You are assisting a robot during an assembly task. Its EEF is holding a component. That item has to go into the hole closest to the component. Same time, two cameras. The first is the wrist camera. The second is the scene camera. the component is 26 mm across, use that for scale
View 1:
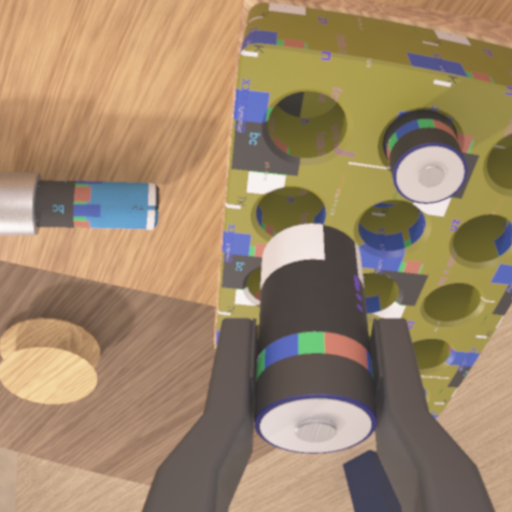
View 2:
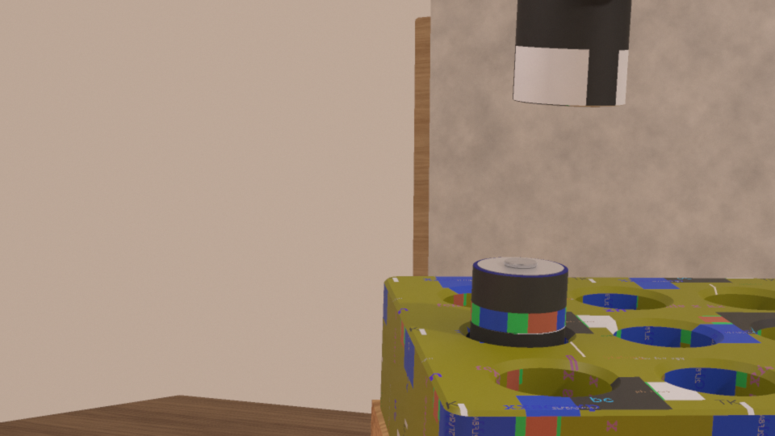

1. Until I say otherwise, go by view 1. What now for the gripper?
It's lined up and straight, so slide it straight in.
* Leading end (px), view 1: (311, 259)
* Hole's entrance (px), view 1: (307, 128)
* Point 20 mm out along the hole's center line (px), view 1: (308, 160)
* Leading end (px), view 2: (568, 102)
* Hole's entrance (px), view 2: (553, 376)
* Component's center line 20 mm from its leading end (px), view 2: (573, 16)
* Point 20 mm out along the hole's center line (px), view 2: (557, 296)
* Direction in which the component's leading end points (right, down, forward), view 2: [-0.03, 0.99, 0.17]
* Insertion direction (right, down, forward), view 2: [-0.03, 0.99, 0.17]
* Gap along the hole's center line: 66.1 mm
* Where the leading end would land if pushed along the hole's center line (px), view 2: (553, 376)
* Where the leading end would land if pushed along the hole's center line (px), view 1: (307, 128)
